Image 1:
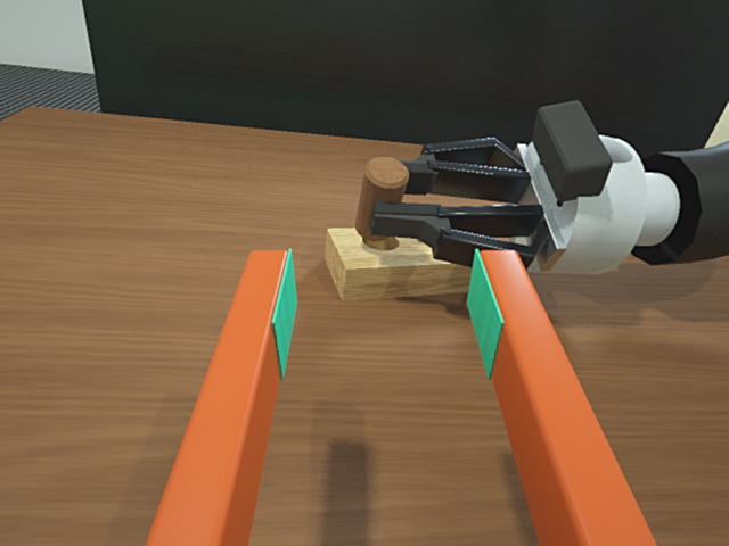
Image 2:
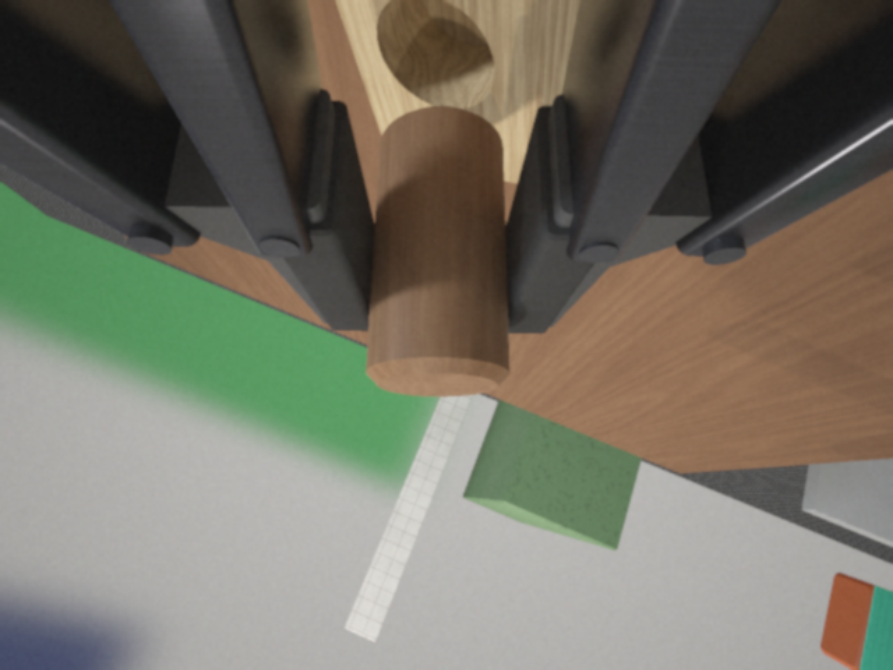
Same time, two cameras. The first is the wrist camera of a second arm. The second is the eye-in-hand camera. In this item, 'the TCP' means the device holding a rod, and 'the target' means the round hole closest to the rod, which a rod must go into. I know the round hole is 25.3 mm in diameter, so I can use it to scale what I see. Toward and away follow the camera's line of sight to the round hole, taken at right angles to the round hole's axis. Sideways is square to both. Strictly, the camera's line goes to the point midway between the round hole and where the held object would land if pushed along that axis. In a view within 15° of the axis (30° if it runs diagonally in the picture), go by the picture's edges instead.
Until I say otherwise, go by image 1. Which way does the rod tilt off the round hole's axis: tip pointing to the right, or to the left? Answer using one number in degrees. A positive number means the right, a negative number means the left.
-3
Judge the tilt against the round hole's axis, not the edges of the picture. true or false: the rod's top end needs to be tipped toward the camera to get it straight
false
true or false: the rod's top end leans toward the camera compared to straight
true
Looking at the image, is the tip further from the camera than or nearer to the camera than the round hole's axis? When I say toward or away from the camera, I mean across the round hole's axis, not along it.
nearer
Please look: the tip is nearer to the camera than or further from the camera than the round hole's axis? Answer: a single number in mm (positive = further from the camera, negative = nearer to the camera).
-8.3
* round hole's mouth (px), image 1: (380, 241)
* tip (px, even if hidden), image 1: (373, 228)
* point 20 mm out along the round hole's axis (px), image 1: (385, 214)
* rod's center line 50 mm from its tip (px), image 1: (387, 169)
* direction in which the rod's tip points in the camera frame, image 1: [-0.14, 0.57, 0.81]
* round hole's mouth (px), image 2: (434, 57)
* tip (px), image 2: (441, 143)
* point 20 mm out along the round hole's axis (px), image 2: (393, 133)
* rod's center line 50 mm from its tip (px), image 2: (437, 385)
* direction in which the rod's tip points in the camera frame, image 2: [0.01, -0.96, 0.29]
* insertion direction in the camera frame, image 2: [0.38, -0.88, 0.30]
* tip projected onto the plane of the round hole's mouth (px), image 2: (464, 98)
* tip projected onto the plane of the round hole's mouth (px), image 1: (370, 245)
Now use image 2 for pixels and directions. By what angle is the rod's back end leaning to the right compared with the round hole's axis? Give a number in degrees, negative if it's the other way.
21
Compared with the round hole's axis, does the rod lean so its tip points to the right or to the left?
left
